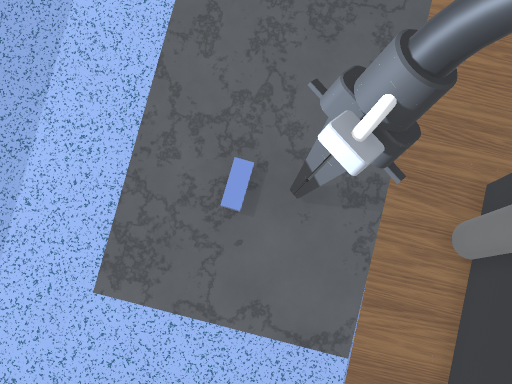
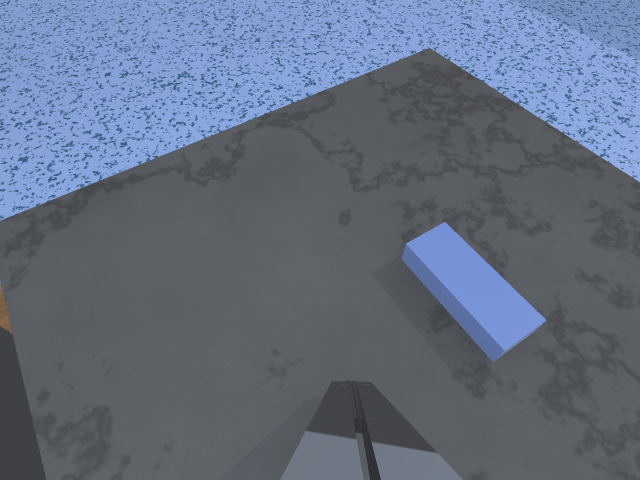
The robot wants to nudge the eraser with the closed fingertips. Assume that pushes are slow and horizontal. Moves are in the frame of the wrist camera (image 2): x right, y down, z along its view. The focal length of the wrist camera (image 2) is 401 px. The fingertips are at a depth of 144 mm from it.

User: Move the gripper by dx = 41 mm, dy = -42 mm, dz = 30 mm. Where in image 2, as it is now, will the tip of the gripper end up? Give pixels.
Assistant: (439, 264)

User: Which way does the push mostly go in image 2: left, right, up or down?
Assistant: up

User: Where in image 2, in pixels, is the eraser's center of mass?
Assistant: (467, 286)

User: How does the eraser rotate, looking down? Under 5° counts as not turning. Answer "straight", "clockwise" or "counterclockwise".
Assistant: clockwise

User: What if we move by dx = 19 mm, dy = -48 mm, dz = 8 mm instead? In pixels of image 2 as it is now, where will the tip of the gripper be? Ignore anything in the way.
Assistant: (400, 252)

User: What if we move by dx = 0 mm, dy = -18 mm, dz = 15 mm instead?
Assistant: (348, 327)
